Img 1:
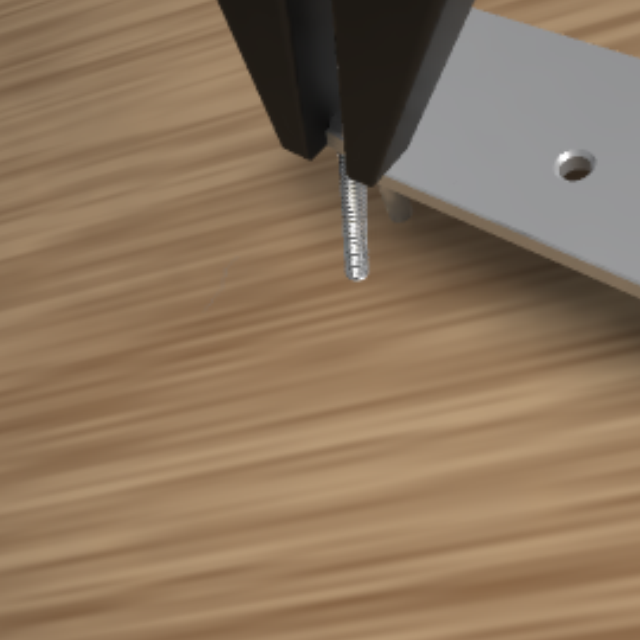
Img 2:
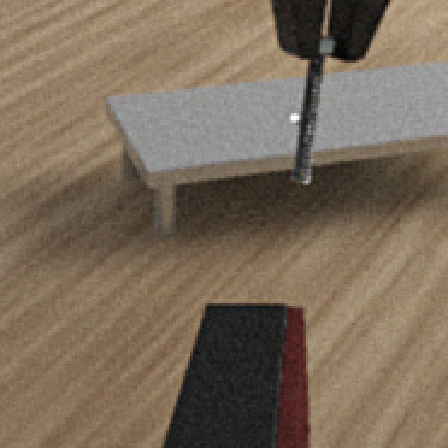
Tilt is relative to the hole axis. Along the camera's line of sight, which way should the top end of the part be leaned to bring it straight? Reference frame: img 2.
Toward the camera
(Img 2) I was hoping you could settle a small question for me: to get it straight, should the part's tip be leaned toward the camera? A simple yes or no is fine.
No
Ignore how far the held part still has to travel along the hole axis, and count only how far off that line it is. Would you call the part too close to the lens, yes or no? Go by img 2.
Yes
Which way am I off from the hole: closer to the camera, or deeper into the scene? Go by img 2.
Closer to the camera.
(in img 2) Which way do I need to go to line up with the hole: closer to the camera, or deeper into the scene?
Deeper into the scene.
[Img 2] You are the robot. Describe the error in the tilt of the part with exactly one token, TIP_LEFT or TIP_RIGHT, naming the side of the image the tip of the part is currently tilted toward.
TIP_LEFT
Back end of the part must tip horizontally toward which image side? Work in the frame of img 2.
Left
